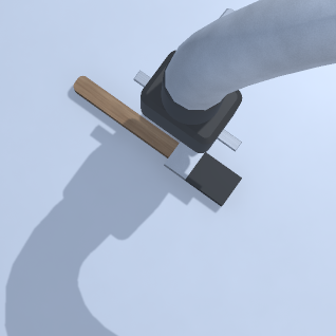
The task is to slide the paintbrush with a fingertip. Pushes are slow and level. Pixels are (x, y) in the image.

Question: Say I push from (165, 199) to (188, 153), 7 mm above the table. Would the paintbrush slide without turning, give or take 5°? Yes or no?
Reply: No
